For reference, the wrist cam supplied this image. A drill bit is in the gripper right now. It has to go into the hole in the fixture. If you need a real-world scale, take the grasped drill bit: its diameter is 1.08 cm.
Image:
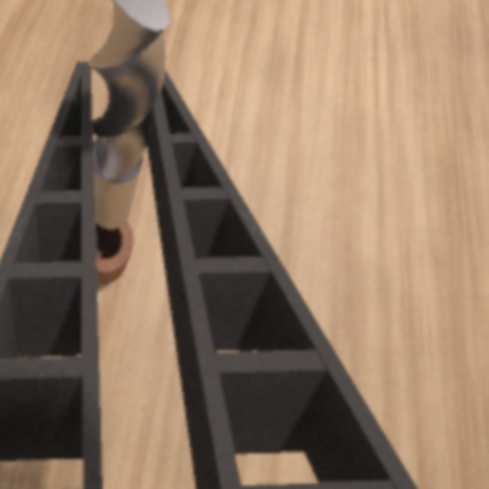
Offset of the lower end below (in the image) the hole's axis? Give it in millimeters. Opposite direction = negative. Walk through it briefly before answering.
Lower end at (110, 207), hole at (105, 239)
Gap along the axis ≈ 41.1 mm
Pushed straight in, it lands at (107, 232)
Its miss has a component of 6.8 px up in the image
Scale that way ≈ 3.41 px/mm
Offset = 6.8 / 3.41 = 2.0 mm
=> -2.0

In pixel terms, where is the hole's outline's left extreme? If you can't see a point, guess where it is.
(88, 239)

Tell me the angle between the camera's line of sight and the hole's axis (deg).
8°

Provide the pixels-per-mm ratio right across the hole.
3.0

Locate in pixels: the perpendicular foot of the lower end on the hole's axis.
(107, 215)

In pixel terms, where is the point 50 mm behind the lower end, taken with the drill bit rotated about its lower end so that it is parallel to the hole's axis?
(116, 156)
